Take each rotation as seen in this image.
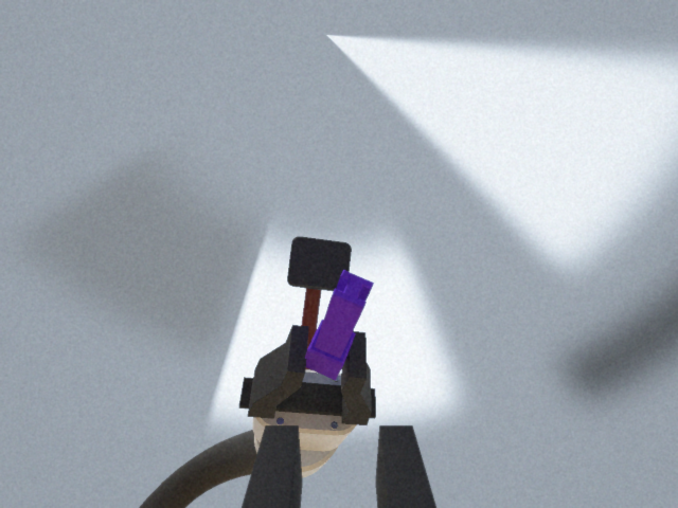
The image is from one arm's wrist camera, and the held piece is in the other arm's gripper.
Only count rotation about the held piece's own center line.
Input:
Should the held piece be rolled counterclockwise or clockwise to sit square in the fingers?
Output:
counterclockwise
